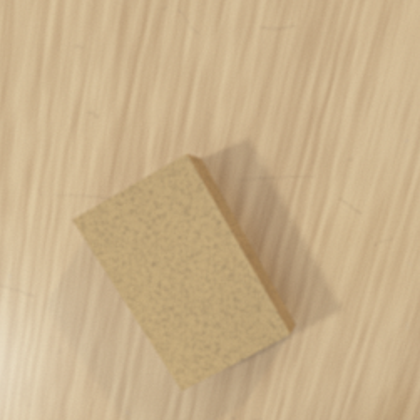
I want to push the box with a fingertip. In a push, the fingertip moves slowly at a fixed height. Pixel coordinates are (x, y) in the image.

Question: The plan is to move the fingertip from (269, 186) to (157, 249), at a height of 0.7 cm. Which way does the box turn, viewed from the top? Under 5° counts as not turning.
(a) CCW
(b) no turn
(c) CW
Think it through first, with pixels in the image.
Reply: In the image, it goes mostly left.
The center of mass is at (191, 275).
The push's line passes above the center of mass.
Pushing left, above the center of mass, turns it counterclockwise.
Answer: a
